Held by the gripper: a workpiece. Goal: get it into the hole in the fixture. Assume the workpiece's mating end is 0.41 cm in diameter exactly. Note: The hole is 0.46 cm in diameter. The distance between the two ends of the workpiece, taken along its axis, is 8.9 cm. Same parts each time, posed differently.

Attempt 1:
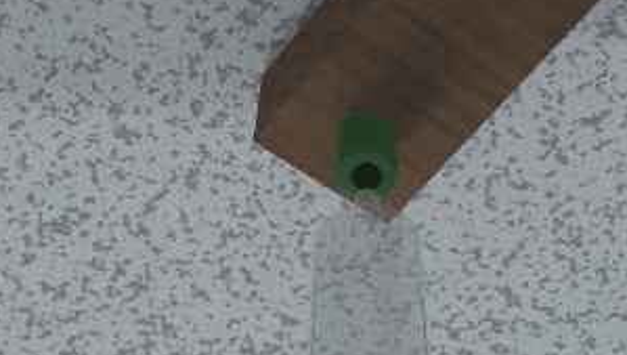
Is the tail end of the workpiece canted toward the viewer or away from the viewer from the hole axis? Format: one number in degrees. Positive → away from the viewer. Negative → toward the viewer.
0
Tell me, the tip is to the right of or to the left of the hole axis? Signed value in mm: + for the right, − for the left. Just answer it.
0.0
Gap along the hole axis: 5.4 mm

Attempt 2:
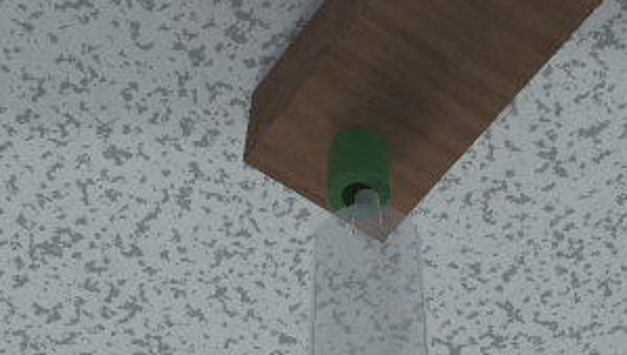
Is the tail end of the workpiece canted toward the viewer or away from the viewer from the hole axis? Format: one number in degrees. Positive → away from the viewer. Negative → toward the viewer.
0
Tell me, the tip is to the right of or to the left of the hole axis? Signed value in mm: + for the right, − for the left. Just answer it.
1.3
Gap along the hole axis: 0.6 mm

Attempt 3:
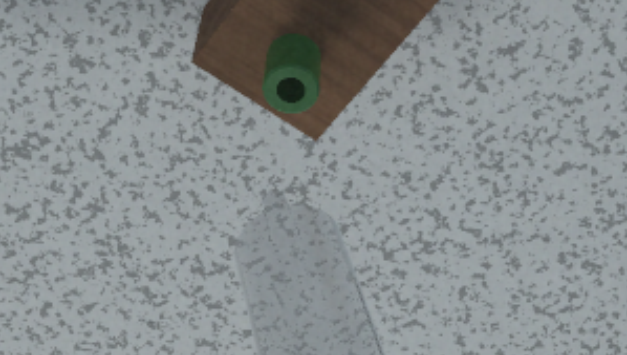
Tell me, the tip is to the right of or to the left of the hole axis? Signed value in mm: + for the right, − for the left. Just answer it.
-1.0
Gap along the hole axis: 30.1 mm
